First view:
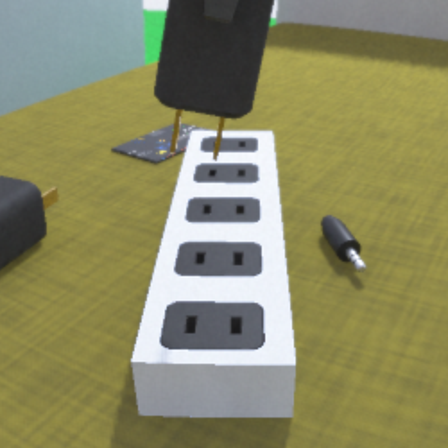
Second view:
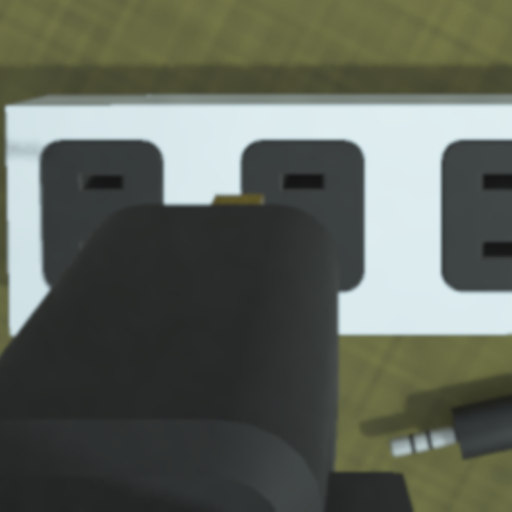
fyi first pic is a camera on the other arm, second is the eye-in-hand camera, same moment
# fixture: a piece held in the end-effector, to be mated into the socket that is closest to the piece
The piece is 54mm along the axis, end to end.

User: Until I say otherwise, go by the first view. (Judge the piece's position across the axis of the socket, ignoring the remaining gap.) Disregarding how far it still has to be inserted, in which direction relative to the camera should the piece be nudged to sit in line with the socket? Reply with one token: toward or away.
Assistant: away
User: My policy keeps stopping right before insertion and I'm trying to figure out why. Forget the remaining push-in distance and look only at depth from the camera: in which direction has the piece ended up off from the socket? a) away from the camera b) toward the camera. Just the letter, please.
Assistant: b
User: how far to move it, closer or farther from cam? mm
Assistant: farther, 5 mm
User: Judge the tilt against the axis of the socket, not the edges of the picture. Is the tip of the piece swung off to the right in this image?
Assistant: No.
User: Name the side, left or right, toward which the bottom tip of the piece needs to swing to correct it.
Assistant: right
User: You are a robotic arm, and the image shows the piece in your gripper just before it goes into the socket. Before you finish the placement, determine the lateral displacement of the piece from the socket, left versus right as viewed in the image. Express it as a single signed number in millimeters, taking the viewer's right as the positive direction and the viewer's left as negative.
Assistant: -7 mm
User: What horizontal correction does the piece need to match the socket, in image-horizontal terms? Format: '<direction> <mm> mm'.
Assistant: right 7 mm
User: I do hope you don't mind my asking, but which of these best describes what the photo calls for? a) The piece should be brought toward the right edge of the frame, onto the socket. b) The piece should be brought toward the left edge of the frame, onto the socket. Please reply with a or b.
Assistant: a
